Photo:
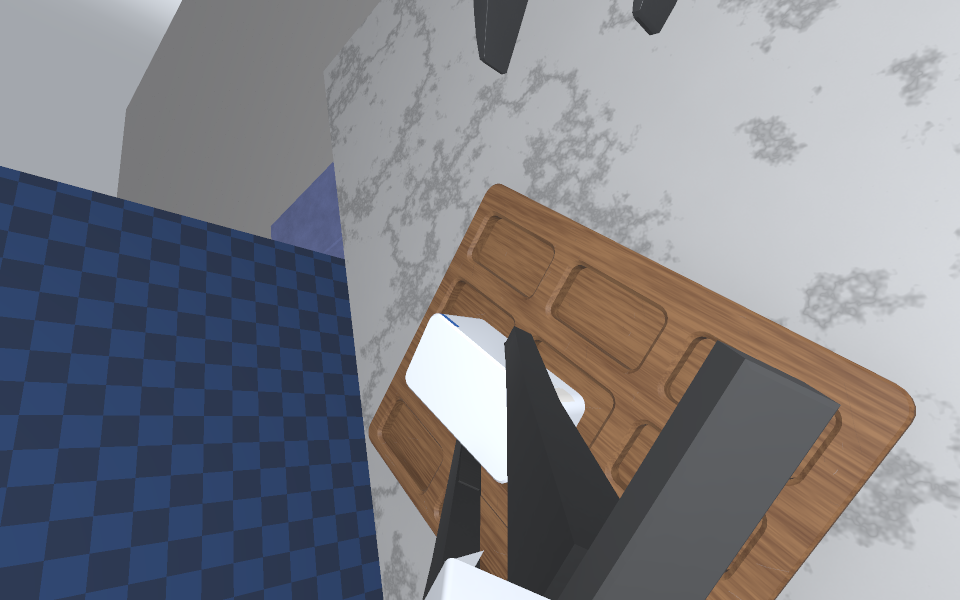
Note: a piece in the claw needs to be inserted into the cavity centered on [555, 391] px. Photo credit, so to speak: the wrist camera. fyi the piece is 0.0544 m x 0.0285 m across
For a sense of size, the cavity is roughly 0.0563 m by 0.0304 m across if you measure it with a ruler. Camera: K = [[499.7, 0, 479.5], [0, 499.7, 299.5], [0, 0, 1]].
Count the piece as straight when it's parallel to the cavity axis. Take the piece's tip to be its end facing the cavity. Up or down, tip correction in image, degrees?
Down 3°
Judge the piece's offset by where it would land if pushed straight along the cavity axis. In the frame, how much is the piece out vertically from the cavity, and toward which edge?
1 mm, toward the bottom edge
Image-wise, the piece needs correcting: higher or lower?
Higher
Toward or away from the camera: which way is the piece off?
Toward the camera
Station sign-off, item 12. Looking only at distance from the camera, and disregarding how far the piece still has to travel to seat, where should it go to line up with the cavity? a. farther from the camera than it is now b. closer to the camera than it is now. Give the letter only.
a
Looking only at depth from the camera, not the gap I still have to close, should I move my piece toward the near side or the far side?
Toward the far side.
